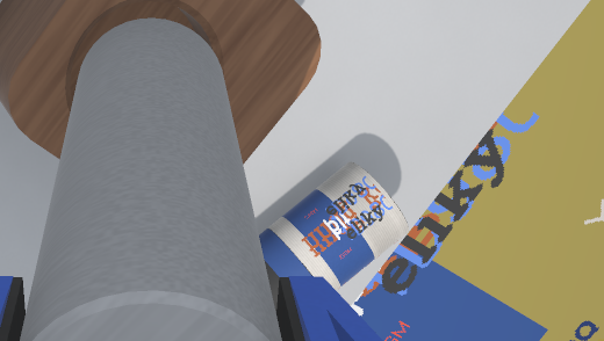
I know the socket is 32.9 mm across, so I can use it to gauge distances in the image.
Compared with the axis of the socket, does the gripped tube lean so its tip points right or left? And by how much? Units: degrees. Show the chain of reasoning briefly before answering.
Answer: Tip at [151, 92]
50 mm back along its center line: [151, 193]
If it were straight, that would be at [255, 185]
The difference has a component of 98.8 px left
At about 5.81 px/mm, that's 98.8 / 5.81 = 17.0 mm
Its rear end leans asin(17.0 / 50) = 20° that way, so its tip points right
=> right, 20°
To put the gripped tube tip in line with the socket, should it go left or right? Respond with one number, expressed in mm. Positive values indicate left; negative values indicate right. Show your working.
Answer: Tip at [151, 92], socket at [146, 81]
Gap along the axis ≈ 6.9 mm
Pushed straight in, it lands at [139, 82]
Its miss has a component of 6.9 px left
Scale that way ≈ 4.46 px/mm
Offset = 6.9 / 4.46 = 1.5 mm
=> -1.5
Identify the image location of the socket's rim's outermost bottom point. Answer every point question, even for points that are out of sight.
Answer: [146, 153]
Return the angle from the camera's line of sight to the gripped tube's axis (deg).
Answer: 18°
